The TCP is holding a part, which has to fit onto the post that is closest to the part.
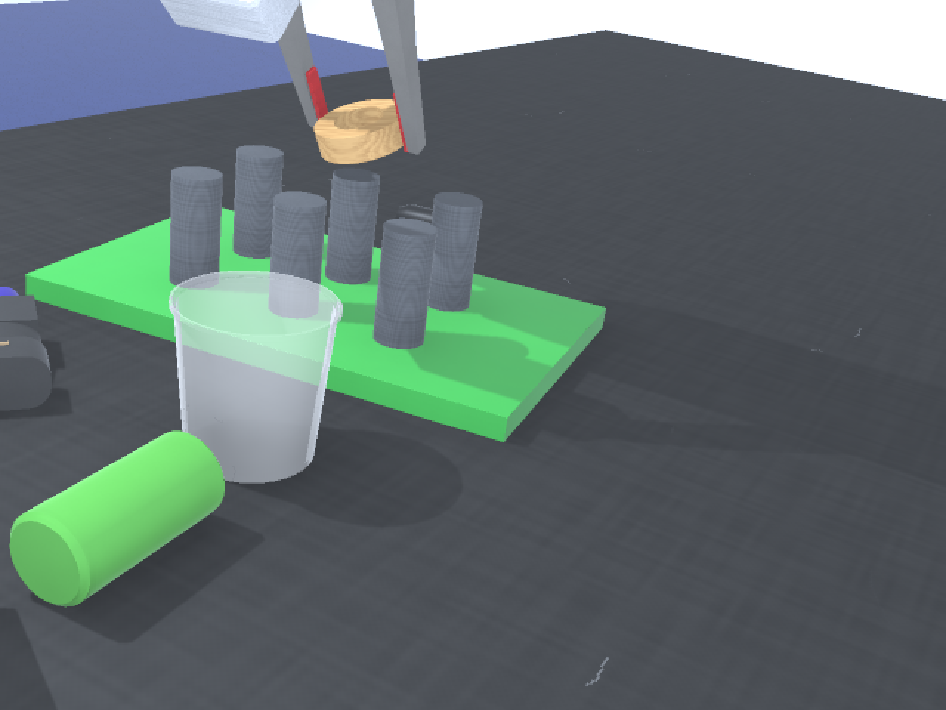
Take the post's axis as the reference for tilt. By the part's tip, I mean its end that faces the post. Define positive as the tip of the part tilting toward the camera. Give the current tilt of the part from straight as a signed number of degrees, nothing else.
-9
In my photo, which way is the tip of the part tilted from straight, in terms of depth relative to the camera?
Away from the camera
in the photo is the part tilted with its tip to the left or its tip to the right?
right
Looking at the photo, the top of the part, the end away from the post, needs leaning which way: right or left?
right
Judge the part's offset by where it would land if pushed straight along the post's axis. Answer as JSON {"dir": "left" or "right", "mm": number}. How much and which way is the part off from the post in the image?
{"dir": "right", "mm": 3.3}
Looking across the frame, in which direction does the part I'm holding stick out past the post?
To the right.
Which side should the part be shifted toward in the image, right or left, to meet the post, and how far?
Left, 3.3 mm
